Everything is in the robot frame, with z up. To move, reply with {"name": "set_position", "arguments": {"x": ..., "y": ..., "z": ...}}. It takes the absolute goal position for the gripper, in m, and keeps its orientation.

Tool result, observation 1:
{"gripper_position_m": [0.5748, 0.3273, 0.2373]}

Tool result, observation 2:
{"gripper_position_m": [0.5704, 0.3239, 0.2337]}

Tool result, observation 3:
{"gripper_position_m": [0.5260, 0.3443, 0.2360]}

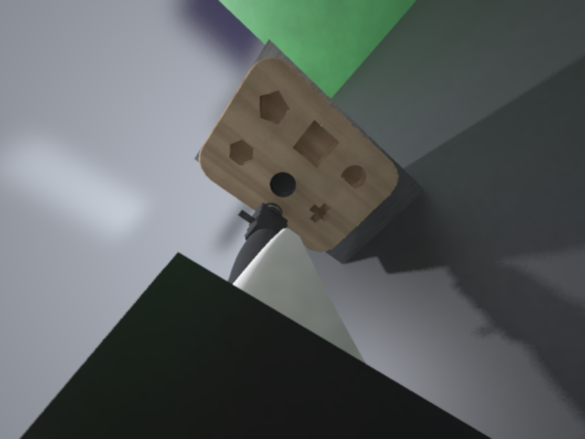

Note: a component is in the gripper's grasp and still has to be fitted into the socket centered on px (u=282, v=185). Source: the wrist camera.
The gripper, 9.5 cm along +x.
{"name": "set_position", "arguments": {"x": 0.6210, "y": 0.3443, "z": 0.2360}}
